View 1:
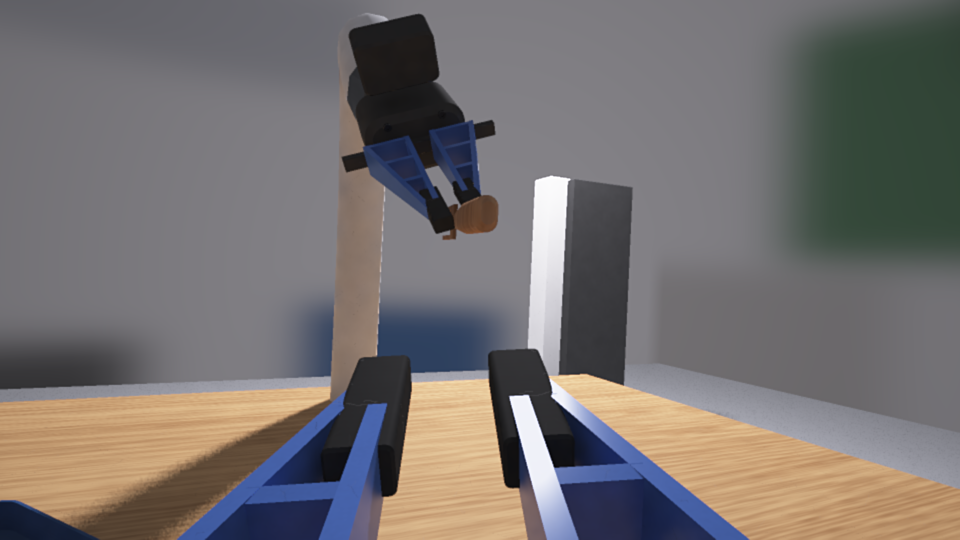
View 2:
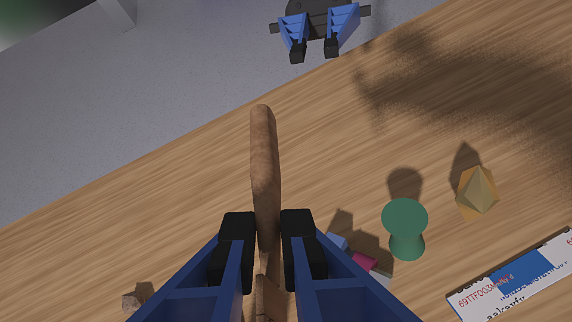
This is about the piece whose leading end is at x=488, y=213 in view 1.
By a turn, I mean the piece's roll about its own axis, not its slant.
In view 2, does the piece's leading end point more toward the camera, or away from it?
Away
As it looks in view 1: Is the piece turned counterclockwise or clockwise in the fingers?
Clockwise
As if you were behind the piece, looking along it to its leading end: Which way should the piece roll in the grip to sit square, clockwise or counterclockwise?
Clockwise
